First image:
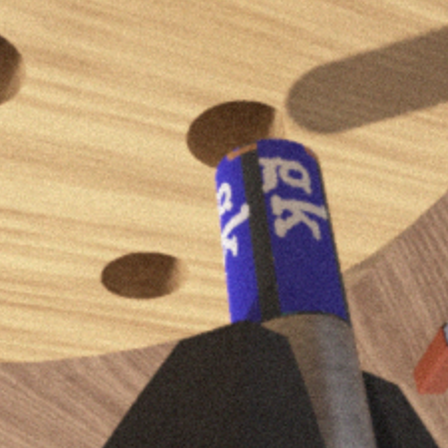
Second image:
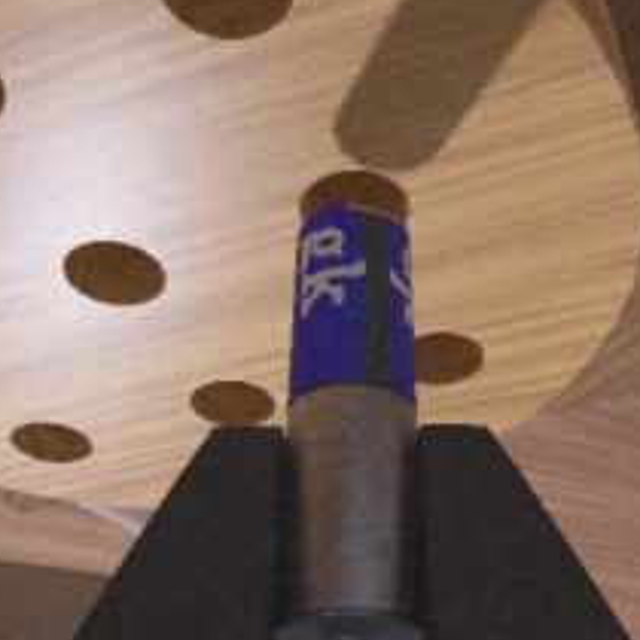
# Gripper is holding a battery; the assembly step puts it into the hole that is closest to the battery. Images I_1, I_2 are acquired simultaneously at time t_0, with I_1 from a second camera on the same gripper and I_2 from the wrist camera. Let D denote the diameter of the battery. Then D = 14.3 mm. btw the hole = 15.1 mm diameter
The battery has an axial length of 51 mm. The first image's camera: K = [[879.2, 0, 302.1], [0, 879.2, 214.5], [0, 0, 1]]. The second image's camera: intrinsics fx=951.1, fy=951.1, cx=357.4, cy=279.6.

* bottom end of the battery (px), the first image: [267, 171]
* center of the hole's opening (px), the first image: [238, 137]
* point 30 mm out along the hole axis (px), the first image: [262, 318]
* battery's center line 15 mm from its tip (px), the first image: [282, 263]
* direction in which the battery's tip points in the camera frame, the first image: [-0.14, -0.80, 0.59]
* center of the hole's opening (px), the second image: [354, 210]
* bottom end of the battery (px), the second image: [353, 239]
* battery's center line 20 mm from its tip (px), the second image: [352, 371]
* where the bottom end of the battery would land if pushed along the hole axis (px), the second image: [353, 188]
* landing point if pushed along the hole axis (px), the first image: [260, 121]
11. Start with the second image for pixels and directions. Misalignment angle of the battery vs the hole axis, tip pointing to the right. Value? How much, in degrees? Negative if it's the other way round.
0
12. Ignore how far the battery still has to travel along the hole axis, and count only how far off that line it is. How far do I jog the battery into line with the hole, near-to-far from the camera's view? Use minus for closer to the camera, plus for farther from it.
+4 mm
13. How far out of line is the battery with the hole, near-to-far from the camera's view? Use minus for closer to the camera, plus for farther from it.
-4 mm
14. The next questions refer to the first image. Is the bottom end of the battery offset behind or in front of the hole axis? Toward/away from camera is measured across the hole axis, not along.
in front
